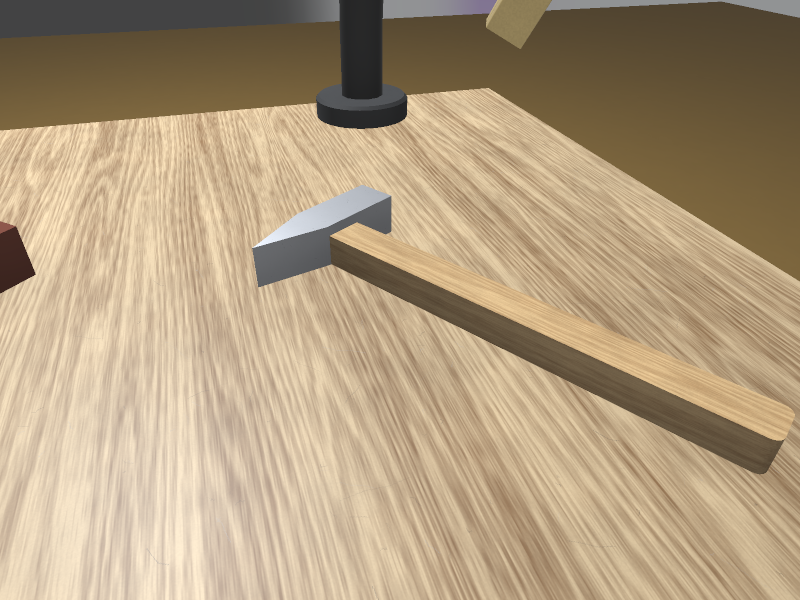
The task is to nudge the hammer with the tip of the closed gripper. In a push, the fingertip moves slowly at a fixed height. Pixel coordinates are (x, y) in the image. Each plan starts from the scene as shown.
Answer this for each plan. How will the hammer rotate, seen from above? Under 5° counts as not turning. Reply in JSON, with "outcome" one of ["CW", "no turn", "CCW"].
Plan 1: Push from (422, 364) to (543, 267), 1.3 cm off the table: {"outcome": "CCW"}
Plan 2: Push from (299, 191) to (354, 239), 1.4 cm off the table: {"outcome": "no turn"}
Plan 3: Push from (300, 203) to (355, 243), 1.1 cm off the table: {"outcome": "no turn"}
